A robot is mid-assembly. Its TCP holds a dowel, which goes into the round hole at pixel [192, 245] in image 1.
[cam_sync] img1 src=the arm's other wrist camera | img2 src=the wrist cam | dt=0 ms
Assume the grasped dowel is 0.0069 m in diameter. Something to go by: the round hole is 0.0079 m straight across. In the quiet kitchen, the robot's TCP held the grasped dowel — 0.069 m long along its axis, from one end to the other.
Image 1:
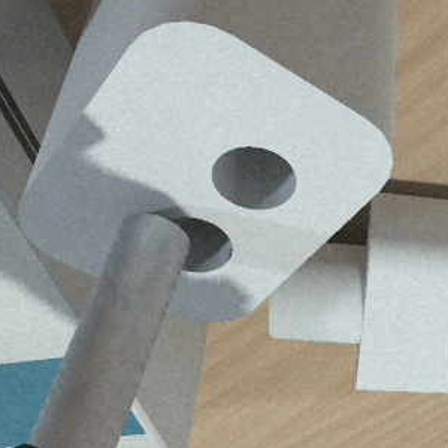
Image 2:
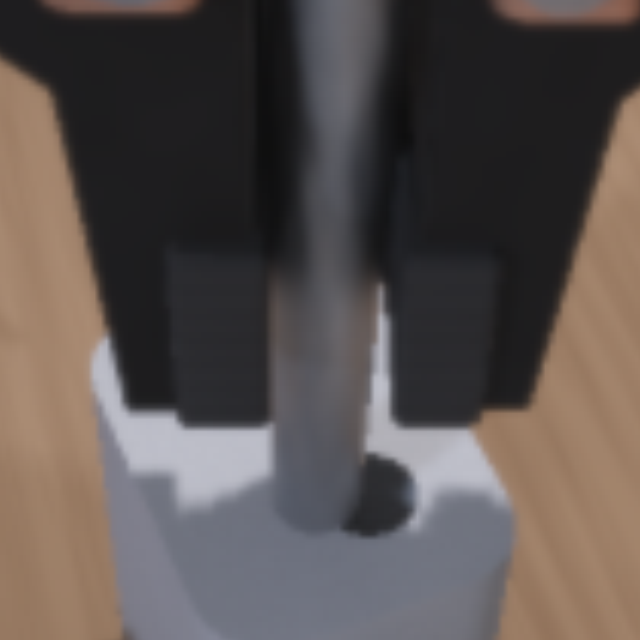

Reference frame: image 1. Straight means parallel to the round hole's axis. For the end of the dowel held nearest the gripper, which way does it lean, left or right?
left

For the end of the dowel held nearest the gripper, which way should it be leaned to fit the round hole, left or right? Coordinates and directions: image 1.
right

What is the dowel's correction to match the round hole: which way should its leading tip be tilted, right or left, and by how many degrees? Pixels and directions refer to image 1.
Left, 7 degrees

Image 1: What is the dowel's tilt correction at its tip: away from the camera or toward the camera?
The tip needs 8° away from the camera.

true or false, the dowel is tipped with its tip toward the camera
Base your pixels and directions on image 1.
true

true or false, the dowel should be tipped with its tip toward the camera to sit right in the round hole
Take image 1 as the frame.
false

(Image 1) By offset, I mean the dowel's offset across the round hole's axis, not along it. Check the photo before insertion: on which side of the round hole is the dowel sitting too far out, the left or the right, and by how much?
The left, 4 mm

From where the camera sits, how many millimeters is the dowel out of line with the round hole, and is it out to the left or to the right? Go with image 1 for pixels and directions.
4 mm, to the left

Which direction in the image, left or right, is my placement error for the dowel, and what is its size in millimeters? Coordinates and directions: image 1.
Left, 4 mm

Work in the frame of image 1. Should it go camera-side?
No.
